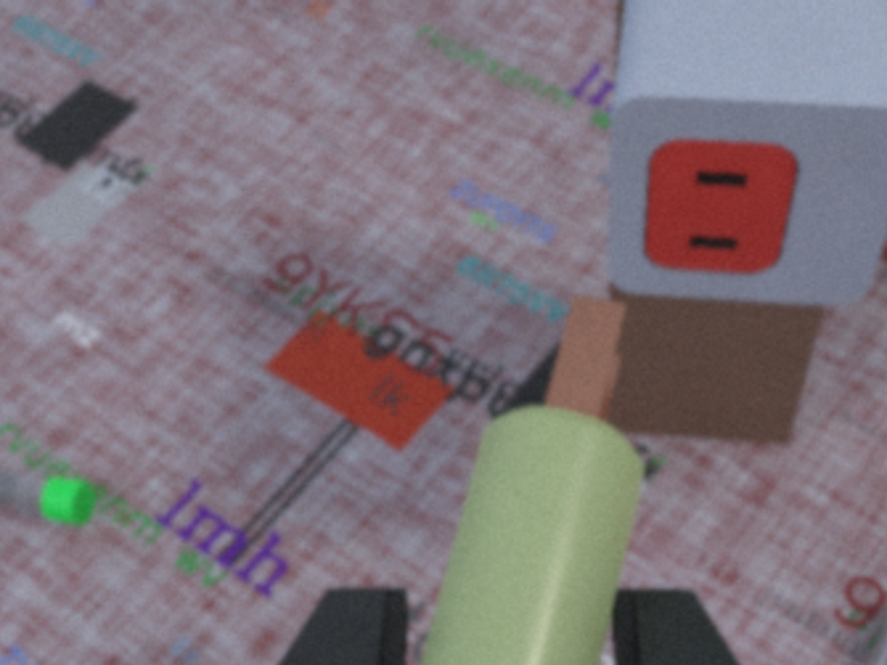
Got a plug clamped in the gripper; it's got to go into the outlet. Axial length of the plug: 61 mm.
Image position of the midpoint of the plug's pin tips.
[598, 327]
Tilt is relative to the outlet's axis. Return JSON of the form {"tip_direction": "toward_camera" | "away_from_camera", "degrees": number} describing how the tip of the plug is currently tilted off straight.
{"tip_direction": "toward_camera", "degrees": 10}
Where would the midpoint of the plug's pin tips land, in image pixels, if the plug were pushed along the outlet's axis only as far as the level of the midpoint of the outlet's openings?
[623, 121]
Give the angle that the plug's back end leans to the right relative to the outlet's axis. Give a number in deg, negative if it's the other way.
-7
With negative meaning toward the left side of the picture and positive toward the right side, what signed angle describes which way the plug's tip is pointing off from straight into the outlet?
+7°
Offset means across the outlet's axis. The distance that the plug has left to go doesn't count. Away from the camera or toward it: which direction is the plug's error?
Toward the camera.
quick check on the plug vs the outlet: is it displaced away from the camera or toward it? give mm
toward the camera, 15.6 mm
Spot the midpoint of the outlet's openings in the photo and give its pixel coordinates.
[717, 211]
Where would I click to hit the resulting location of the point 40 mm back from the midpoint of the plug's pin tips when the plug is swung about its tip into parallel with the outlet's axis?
[564, 613]
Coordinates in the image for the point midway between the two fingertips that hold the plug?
[510, 598]
